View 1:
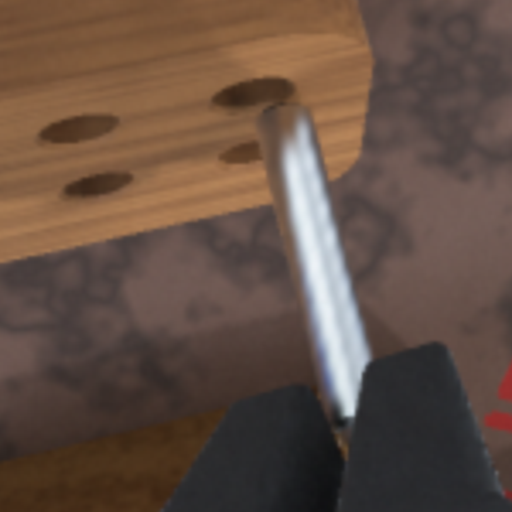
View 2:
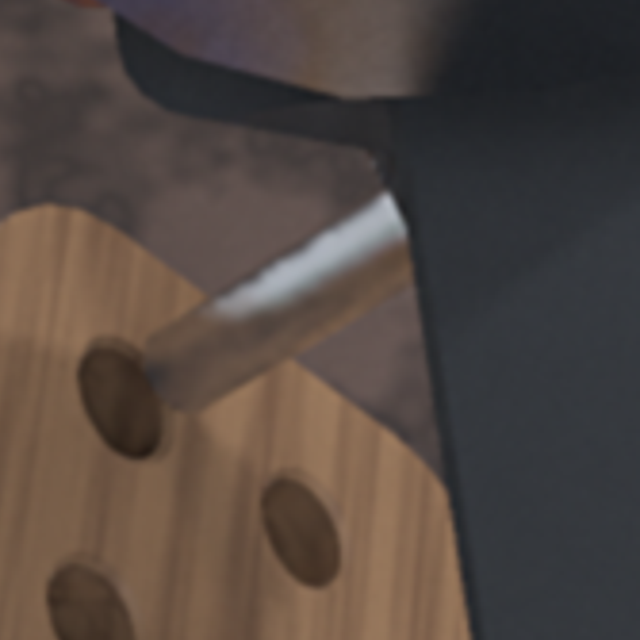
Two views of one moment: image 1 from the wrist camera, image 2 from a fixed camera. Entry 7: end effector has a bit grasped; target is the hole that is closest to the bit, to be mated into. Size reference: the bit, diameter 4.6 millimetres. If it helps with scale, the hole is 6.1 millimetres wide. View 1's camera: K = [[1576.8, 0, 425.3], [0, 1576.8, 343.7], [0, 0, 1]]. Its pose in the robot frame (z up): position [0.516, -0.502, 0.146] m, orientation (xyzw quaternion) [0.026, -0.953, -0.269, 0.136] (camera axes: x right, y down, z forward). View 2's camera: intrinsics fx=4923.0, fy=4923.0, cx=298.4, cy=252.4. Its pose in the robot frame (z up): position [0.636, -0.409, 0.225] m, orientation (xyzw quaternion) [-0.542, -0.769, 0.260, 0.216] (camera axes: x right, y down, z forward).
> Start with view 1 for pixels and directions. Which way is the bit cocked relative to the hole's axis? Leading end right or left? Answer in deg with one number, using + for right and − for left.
+0.6
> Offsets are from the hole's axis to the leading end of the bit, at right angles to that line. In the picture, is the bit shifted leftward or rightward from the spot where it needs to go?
It's shifted rightward.
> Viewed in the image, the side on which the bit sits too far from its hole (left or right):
Right
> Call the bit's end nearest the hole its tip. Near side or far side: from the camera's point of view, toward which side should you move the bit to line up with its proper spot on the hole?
Near side
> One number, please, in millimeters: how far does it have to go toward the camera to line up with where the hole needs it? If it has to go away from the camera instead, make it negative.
+1.9 mm
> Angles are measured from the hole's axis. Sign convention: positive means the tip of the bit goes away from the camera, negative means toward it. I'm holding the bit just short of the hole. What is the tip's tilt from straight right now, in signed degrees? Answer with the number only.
5.1
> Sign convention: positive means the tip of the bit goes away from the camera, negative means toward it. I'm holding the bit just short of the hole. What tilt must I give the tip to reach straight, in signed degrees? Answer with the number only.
-5.1
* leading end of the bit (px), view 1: [281, 113]
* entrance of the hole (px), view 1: [252, 96]
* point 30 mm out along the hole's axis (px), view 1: [347, 472]
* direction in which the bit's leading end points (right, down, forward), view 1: [-0.24, -0.93, 0.28]
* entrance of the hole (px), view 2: [126, 400]
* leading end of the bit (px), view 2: [171, 375]
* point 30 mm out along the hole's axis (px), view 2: [595, 159]
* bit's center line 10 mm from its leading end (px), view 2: [308, 292]
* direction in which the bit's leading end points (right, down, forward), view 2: [-0.67, 0.41, 0.61]
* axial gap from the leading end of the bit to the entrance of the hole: 1.2 mm
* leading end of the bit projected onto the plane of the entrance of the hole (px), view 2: [154, 384]
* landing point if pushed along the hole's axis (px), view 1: [278, 99]
